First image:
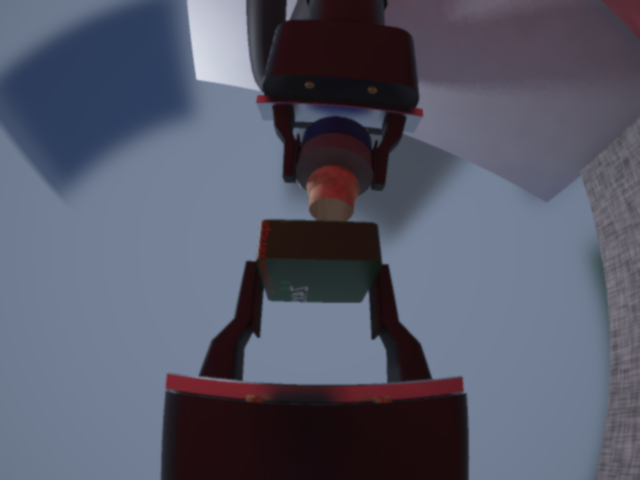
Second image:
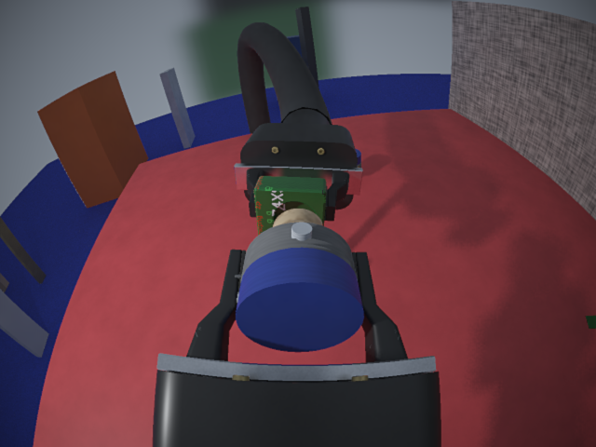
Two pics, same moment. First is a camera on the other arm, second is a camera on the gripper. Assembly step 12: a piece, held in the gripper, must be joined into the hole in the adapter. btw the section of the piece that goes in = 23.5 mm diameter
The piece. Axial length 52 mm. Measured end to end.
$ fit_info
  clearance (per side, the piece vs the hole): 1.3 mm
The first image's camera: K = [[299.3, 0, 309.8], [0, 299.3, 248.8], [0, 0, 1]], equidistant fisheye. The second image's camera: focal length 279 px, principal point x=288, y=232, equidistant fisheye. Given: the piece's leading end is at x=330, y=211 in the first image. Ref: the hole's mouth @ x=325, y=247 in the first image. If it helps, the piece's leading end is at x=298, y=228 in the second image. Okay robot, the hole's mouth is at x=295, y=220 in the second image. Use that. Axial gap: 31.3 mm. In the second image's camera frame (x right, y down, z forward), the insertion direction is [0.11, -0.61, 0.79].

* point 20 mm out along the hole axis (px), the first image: x=325, y=207
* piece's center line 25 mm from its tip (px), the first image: x=334, y=175
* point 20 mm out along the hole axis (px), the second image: x=291, y=242
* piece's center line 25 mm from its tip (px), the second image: x=298, y=266
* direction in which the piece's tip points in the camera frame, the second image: [0.01, -0.62, 0.78]
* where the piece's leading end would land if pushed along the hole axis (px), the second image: x=302, y=194
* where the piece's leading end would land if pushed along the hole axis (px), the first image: x=332, y=267
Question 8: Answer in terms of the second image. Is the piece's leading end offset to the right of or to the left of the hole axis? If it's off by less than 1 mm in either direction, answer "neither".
right
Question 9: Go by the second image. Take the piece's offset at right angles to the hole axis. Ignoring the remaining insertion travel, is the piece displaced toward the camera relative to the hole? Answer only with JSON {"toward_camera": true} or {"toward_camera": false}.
{"toward_camera": true}
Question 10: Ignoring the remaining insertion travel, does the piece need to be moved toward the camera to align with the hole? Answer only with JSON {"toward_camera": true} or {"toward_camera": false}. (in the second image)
{"toward_camera": false}
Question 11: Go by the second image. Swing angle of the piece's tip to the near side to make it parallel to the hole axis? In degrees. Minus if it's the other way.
0
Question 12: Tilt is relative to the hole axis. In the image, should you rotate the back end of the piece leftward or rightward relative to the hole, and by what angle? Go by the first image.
Leftward, 6°
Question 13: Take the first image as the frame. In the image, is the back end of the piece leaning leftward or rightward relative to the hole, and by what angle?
Rightward, 6°
